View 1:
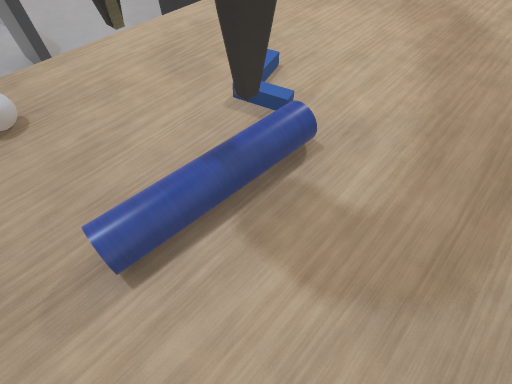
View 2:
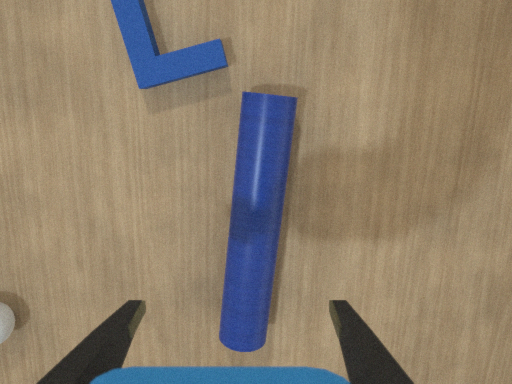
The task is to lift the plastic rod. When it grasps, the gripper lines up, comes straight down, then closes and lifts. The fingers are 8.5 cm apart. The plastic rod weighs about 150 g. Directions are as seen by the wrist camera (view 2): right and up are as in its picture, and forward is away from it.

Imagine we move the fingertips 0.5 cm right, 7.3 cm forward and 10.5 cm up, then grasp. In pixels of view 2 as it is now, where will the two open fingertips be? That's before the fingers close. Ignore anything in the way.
[186, 112] and [315, 111]

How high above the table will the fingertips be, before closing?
0.7 cm

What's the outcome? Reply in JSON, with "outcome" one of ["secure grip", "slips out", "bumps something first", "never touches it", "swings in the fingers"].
{"outcome": "secure grip"}

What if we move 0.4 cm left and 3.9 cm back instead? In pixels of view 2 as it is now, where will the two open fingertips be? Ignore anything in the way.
[103, 336] and [337, 336]

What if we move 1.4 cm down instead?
[145, 335] and [328, 335]
